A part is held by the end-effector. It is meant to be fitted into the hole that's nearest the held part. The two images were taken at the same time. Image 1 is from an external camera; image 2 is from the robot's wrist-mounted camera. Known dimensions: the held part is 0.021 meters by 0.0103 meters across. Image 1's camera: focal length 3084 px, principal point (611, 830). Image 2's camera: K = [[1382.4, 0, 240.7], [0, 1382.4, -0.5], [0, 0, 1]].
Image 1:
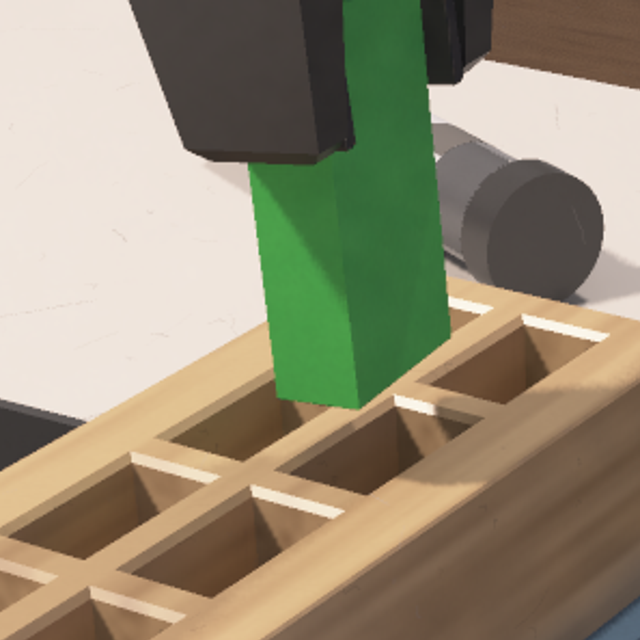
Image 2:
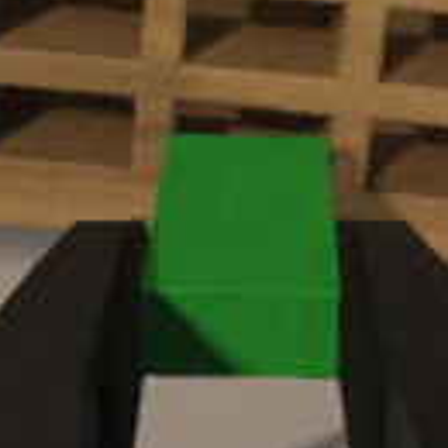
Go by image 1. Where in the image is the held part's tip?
(366, 368)
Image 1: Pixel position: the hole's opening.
(380, 443)
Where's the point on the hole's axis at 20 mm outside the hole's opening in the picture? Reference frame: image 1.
(371, 275)
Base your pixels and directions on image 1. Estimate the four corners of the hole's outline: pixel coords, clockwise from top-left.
(283, 469), (395, 398), (474, 418), (365, 491)
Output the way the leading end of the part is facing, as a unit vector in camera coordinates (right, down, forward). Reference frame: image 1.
[0.06, 0.85, 0.52]
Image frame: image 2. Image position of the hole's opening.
(251, 147)
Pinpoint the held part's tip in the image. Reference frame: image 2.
(246, 170)
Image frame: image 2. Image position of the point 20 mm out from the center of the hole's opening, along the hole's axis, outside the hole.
(250, 216)
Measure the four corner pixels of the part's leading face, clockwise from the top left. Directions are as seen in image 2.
(168, 134), (325, 135), (324, 206), (169, 204)
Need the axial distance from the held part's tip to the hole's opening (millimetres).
9.1
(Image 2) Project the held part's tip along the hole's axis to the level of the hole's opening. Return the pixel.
(247, 141)
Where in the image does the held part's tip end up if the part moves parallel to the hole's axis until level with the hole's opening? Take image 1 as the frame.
(370, 444)
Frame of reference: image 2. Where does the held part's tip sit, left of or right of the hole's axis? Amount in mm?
0.6 mm left
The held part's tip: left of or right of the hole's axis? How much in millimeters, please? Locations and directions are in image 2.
0.6 mm left
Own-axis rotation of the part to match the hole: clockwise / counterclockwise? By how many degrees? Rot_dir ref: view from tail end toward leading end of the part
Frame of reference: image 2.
6° clockwise
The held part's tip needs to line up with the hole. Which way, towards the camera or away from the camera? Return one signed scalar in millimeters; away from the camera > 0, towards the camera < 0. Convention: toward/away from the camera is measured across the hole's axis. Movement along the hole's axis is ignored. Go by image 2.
+1.0
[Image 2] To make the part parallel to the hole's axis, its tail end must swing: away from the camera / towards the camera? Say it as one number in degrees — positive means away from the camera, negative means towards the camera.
+3
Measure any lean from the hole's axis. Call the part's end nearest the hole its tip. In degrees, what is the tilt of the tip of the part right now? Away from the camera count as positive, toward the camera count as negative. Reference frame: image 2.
+3°
